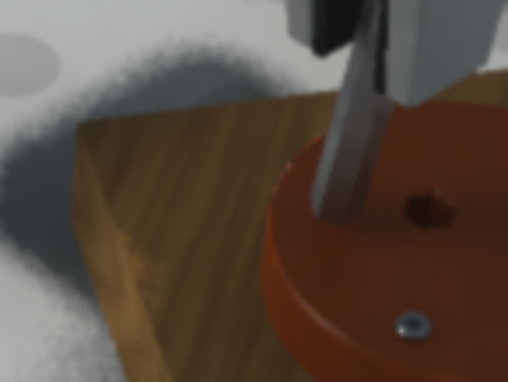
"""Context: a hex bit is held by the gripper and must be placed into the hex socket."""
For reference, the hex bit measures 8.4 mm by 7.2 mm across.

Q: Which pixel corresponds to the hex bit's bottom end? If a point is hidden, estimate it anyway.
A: (335, 208)

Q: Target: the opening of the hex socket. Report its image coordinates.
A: (428, 209)

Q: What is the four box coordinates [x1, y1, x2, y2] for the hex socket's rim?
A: [402, 191, 453, 226]

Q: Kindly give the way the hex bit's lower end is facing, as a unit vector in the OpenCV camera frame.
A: [-0.21, 0.65, 0.73]

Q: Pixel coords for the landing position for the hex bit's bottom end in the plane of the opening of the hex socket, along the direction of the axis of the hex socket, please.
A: (332, 223)

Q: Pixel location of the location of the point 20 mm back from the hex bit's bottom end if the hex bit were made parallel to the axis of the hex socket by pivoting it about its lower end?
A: (348, 112)

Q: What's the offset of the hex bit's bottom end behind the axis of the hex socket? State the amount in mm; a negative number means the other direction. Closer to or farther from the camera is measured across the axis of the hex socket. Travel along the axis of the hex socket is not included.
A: -6.5

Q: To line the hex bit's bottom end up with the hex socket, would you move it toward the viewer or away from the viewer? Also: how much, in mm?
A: away, 6.5 mm

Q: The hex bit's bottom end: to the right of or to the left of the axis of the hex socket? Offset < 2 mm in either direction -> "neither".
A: left

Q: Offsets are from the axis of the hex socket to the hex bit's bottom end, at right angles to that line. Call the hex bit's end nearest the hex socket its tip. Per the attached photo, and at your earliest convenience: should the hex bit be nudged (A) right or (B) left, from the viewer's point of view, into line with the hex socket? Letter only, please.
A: A

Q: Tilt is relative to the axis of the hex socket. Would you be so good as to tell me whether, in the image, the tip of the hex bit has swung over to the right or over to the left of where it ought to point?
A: It has swung 5.1° over to the left.

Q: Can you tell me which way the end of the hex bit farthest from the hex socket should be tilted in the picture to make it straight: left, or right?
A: Left

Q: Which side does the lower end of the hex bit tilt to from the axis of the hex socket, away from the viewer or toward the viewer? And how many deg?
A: away, 10.2°

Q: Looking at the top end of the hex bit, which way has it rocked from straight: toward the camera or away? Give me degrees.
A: Toward the camera, 10.2°
